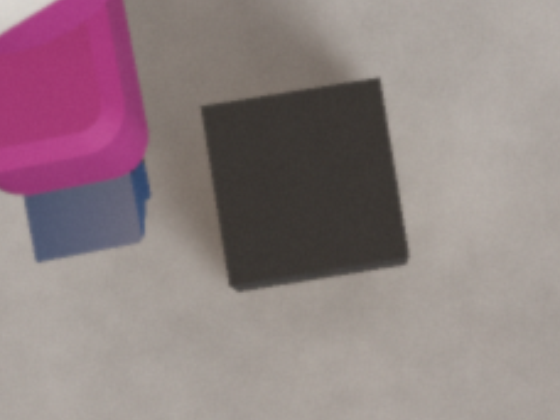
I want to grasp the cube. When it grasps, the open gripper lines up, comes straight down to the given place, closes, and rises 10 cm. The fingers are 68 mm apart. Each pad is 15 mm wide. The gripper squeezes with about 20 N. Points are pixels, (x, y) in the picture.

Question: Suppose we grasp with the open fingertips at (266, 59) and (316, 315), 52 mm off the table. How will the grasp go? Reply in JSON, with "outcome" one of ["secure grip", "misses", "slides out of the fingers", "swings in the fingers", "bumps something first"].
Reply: {"outcome": "misses"}
